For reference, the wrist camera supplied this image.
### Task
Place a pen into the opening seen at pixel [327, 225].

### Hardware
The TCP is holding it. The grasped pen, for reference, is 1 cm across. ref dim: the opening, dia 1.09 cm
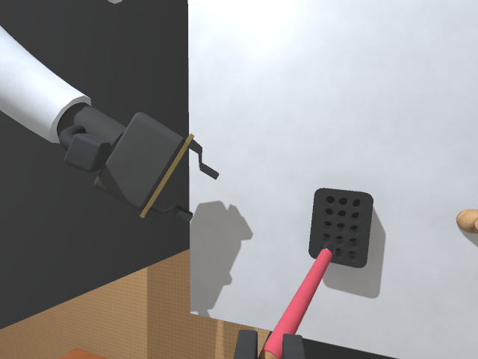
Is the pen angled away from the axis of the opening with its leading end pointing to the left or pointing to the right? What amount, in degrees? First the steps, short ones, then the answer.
Leading end at (329, 247)
50 mm back along its center line: (315, 274)
If it were straight, that would be at (328, 264)
The difference has a component of 13.2 px to the left
At about 1.46 px/mm, that's 13.2 / 1.46 = 9.0 mm
Its rear end leans asin(9.0 / 50) = 10° that way, so its leading end points to the right
=> 10° right
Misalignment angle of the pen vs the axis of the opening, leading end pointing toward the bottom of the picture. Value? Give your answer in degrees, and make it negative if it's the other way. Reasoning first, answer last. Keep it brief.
Leading end at (329, 247)
50 mm back along its center line: (315, 274)
If it were straight, that would be at (328, 264)
The difference has a component of 12.5 px toward the bottom of the picture
At about 1.39 px/mm, that's 12.5 / 1.39 = 9.0 mm
Its rear end leans asin(9.0 / 50) = 10° that way, so its leading end points toward the top of the picture
=> -10
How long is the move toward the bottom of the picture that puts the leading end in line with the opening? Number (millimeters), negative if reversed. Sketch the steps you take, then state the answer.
Leading end at (329, 247), opening at (327, 225)
Gap along the axis ≈ 86.8 mm
Pushed straight in, it lands at (331, 231)
Its miss has a component of 5.2 px toward the bottom of the picture
Scale that way ≈ 0.8 px/mm
Offset = 5.2 / 0.8 = 6.5 mm
=> -6.5
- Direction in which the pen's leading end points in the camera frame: [0.53, -0.16, 0.83]
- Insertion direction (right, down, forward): [0.38, 0.03, 0.93]
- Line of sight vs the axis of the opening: 9°
